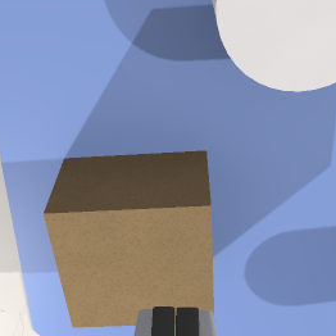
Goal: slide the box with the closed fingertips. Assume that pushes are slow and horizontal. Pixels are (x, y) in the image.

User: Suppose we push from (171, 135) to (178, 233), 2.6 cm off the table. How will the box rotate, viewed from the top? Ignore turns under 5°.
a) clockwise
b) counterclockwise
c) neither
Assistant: a
